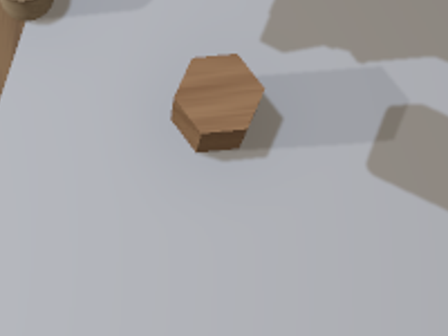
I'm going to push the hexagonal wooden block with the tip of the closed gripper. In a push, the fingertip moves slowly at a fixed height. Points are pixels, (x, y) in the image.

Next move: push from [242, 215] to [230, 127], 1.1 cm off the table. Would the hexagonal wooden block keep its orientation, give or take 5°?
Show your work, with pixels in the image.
In the image, it goes mostly up.
The center of mass is at [216, 104]. Projected to the push's height, it's at [215, 108].
The push's line passes right of the center of mass.
Pushing up, right of the center of mass, turns it counterclockwise.
Answer: No.
